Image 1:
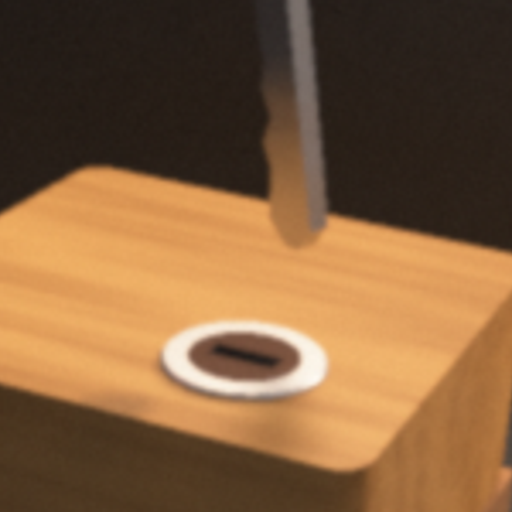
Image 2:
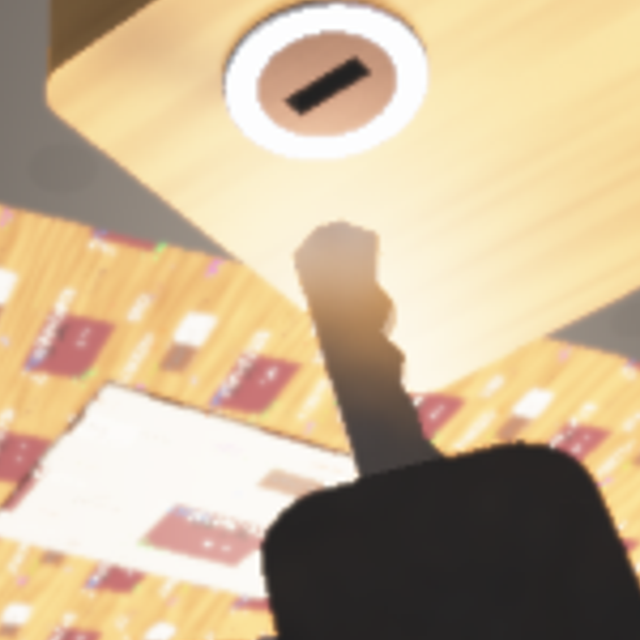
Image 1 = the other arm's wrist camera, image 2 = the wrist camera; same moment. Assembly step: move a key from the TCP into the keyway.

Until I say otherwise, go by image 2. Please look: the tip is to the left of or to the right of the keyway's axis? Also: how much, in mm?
Left, 2 mm
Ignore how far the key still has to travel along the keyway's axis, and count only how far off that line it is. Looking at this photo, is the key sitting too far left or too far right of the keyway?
It's sitting too far left.
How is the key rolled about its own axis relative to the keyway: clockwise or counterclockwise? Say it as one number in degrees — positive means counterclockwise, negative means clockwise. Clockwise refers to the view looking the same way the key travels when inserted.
-29
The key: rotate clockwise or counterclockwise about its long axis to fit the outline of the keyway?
Counterclockwise
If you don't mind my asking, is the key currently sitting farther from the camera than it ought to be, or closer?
farther
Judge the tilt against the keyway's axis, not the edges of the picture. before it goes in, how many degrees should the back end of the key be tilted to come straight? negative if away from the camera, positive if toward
-6°
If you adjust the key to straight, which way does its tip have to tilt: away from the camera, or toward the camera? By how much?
Toward the camera, 6 degrees
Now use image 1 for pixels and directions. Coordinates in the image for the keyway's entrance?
[244, 356]
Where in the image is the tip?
[299, 245]
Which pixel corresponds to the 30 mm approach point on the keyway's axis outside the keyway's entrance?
[254, 119]
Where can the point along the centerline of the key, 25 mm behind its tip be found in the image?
[278, 36]
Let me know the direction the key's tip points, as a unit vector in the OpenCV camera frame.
[0.08, 0.85, 0.51]
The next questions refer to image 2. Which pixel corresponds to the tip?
[330, 232]
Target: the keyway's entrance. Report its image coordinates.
[327, 86]
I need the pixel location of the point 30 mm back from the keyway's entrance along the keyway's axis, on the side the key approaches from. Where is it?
[368, 315]
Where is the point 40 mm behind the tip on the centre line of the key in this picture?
[439, 560]
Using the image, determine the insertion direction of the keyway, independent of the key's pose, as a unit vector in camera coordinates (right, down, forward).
[-0.15, -0.79, 0.59]
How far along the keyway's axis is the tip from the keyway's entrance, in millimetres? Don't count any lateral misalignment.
14 mm
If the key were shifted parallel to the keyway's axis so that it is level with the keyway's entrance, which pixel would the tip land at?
[314, 133]
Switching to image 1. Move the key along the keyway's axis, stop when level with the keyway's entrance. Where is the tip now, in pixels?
[293, 351]
